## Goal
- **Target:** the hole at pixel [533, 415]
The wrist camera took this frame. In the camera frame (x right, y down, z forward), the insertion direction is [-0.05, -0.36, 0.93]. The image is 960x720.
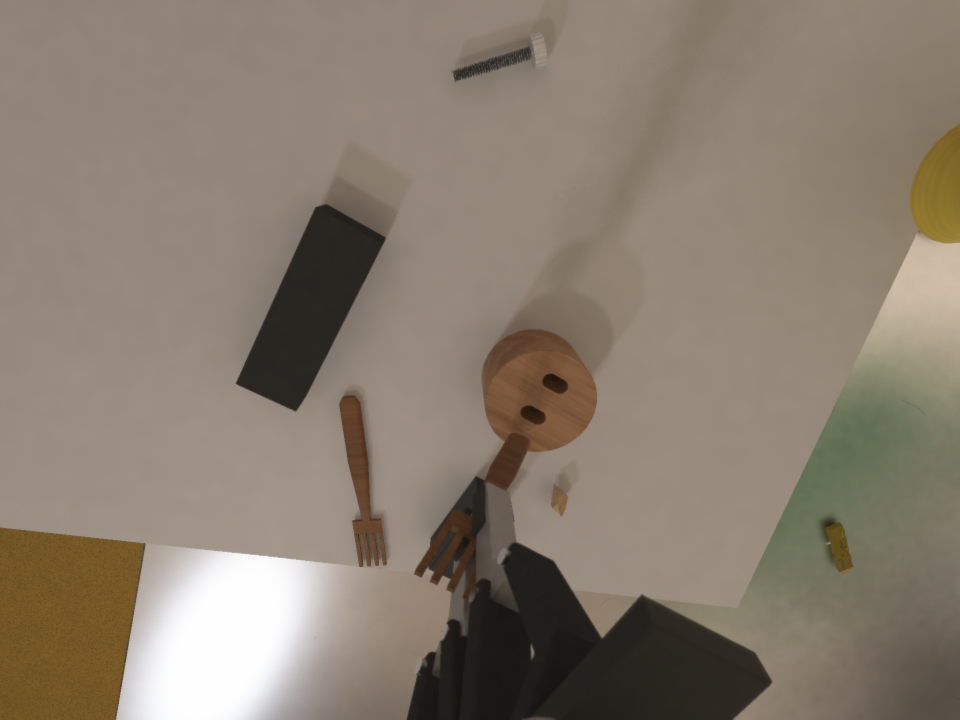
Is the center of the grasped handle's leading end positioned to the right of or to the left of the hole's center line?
left

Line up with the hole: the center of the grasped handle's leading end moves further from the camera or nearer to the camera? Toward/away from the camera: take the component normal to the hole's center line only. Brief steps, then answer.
Leading end at [520, 437], hole at [533, 415]
Gap along the axis ≈ 4.9 mm
Pushed straight in, it lands at [519, 433]
Its miss has a component of 13.9 px further from the camera
Scale that way ≈ 1.63 px/mm
Offset = 13.9 / 1.63 = 8.5 mm
Final answer: nearer

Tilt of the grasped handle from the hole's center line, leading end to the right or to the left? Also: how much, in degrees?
15 degrees right

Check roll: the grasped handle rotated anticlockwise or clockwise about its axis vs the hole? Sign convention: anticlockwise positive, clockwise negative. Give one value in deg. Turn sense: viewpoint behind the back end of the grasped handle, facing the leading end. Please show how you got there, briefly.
Across its leading end, its midline runs from [514, 435] to [527, 440]
Matched to the hole, that would run from [515, 433] to [526, 441]
So it's rolled about 14° anticlockwise
Final answer: 14

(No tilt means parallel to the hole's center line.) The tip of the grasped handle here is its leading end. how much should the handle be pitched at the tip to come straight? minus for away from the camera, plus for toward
+14°

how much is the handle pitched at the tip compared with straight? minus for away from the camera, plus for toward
-14°

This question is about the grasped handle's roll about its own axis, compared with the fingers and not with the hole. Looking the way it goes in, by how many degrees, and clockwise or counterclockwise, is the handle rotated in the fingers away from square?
It's rotated 14° counterclockwise away from square.
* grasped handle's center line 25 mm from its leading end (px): [511, 455]
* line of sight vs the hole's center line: 28 degrees
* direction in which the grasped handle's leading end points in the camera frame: [0.26, -0.20, 0.94]
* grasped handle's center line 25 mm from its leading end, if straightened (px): [527, 463]
